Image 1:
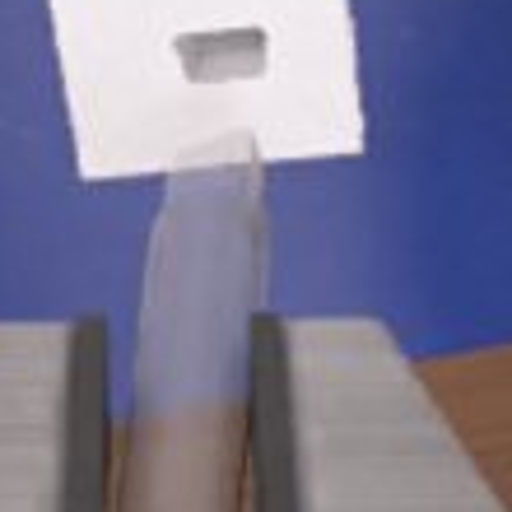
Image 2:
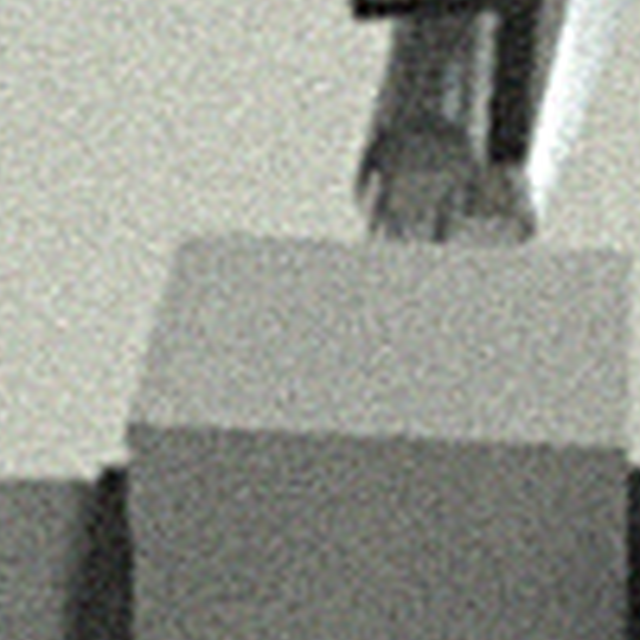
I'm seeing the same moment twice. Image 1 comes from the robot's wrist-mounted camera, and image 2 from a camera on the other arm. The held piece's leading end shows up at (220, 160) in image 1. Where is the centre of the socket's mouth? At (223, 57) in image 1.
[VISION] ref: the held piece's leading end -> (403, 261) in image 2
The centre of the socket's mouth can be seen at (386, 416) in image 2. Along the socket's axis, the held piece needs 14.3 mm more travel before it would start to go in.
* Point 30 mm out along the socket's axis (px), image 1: (215, 288)
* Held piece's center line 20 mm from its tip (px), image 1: (199, 332)
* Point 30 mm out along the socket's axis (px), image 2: (429, 119)
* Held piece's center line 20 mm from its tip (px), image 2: (432, 98)
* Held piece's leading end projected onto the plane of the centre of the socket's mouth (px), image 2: (380, 416)
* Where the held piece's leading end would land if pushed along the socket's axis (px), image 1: (224, 60)
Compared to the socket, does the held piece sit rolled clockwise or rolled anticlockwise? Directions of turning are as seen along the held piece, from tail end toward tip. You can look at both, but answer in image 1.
Anticlockwise
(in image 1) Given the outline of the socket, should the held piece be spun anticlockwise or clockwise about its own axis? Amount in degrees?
18° clockwise
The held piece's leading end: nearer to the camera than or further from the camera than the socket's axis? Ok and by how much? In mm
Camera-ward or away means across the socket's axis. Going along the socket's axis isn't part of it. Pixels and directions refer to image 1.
0.3 mm further
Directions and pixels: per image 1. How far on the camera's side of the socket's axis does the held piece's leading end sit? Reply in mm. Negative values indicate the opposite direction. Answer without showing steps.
-0.3
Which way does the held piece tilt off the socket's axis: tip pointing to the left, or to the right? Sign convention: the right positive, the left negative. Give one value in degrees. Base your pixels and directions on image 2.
-1
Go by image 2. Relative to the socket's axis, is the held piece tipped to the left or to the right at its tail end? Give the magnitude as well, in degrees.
1° right
